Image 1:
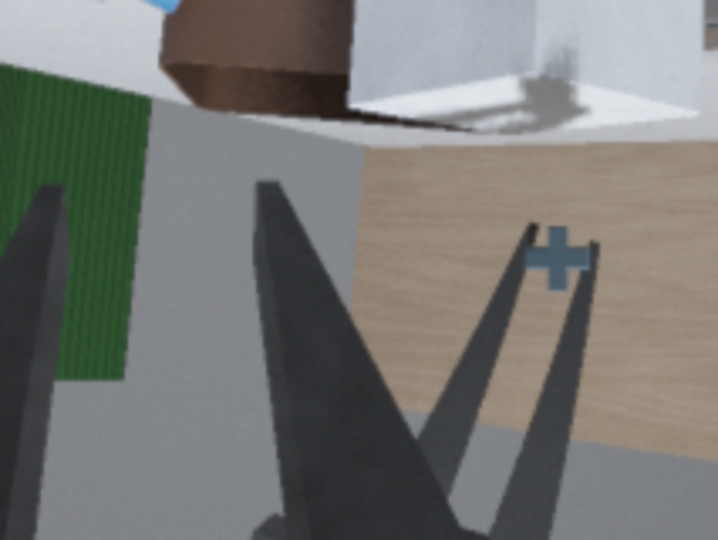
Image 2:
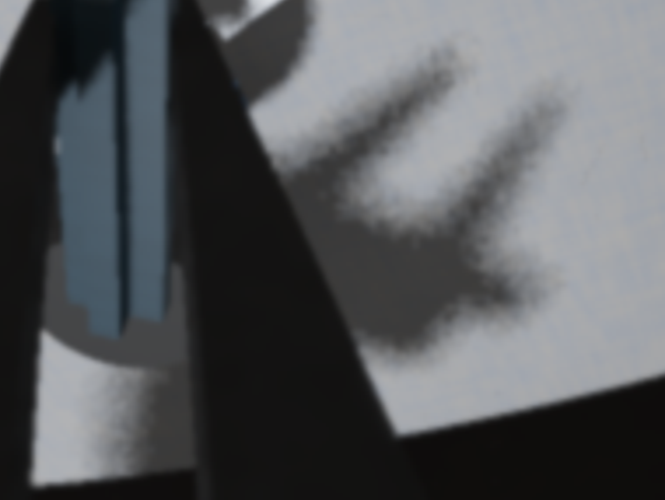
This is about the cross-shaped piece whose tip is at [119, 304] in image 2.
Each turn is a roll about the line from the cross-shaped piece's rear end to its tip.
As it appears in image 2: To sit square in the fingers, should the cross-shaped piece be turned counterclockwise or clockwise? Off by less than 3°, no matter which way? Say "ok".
counterclockwise
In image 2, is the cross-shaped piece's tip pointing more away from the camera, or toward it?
away
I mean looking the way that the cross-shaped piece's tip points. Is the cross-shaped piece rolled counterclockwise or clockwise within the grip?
clockwise
